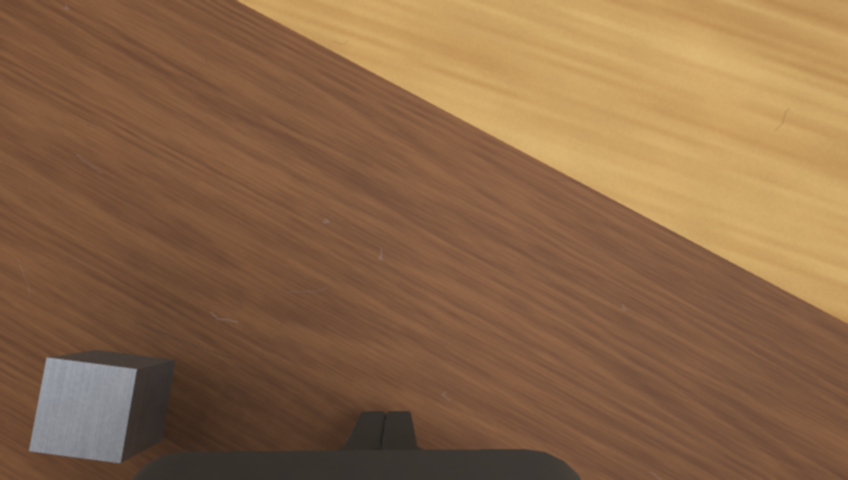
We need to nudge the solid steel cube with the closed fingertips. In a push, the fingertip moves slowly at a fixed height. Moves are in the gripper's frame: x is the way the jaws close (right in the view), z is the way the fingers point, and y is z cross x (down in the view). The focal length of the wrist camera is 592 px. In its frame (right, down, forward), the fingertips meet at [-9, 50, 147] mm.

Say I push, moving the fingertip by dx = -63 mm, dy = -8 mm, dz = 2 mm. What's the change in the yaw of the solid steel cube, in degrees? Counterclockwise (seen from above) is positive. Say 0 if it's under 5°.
0
